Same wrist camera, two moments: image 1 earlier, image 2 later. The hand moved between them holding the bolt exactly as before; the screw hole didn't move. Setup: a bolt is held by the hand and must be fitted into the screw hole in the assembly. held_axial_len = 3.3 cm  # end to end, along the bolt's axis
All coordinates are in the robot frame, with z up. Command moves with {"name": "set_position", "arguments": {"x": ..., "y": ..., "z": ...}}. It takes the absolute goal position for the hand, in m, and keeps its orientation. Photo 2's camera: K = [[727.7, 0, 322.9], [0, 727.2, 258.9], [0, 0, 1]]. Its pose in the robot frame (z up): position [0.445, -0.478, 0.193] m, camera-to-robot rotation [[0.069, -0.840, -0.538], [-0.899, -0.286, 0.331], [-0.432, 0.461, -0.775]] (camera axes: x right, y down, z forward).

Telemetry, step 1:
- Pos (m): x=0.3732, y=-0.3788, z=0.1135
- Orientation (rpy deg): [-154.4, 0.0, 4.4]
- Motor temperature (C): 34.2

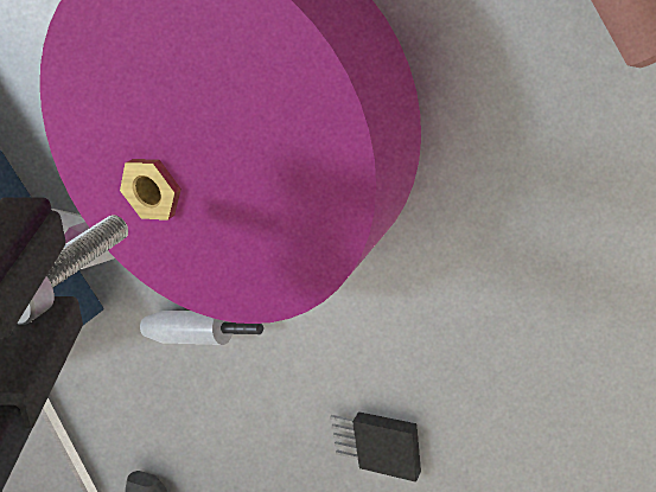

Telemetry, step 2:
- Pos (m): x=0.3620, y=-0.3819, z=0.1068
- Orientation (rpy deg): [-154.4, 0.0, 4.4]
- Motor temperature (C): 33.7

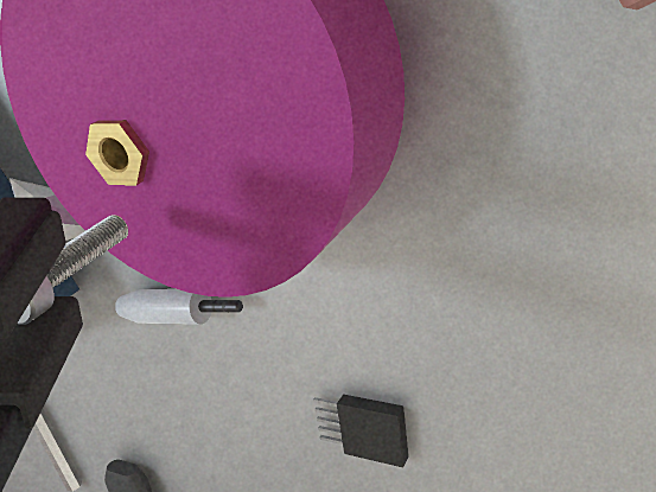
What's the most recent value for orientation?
[-154.4, 0.0, 4.4]
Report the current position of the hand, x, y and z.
x=0.3620, y=-0.3819, z=0.1068
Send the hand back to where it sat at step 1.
{"name": "set_position", "arguments": {"x": 0.3732, "y": -0.3788, "z": 0.1135}}
